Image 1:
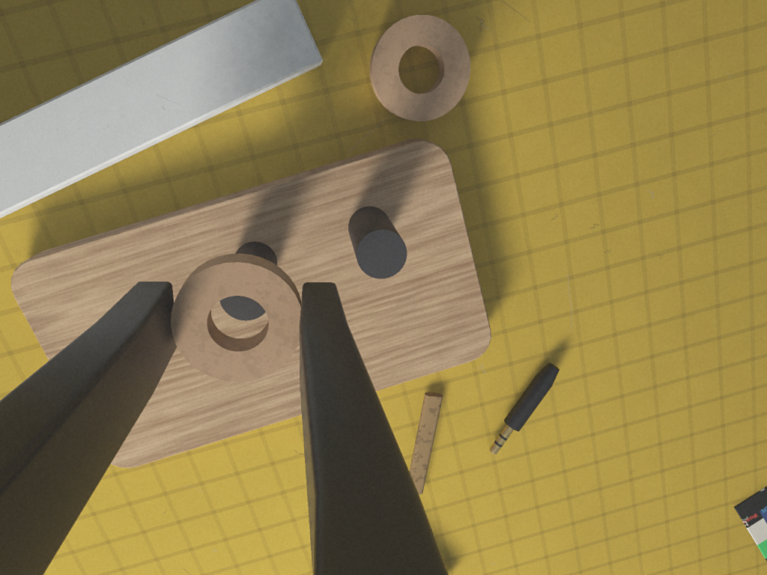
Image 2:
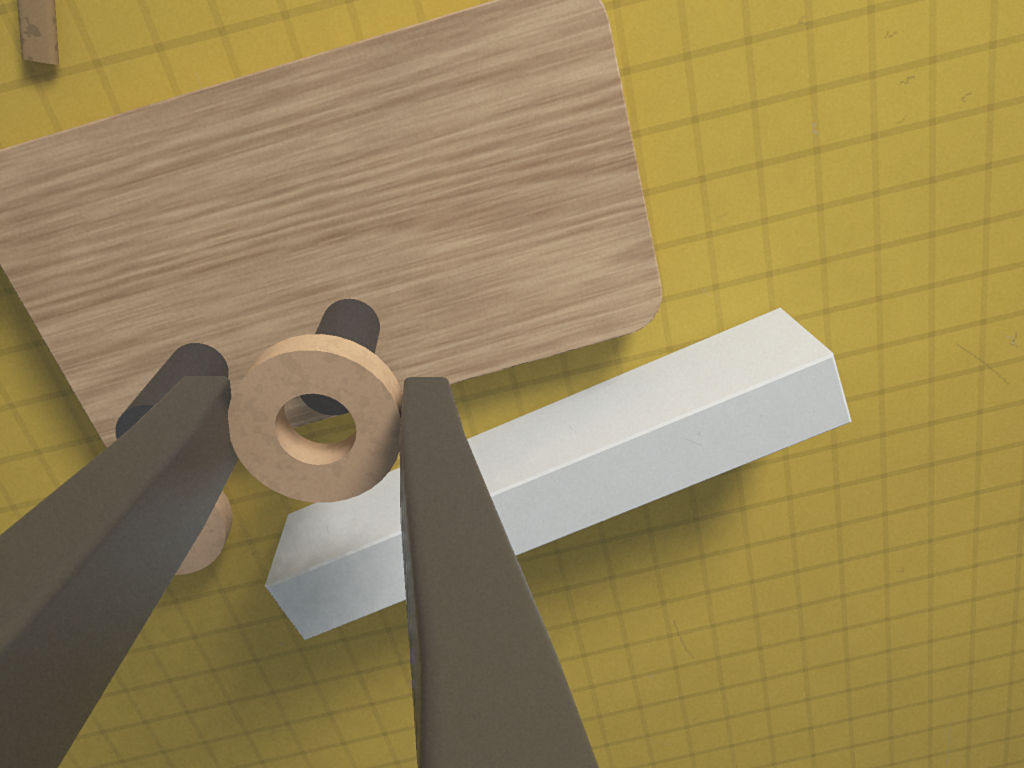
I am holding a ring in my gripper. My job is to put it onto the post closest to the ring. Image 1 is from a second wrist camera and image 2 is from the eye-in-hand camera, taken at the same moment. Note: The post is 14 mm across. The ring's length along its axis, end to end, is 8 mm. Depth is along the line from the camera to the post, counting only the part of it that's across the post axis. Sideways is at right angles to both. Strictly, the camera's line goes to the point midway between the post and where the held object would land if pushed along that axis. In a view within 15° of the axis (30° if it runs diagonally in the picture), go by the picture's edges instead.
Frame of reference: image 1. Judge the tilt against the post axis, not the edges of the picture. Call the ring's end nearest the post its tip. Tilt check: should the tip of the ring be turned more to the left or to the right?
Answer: right
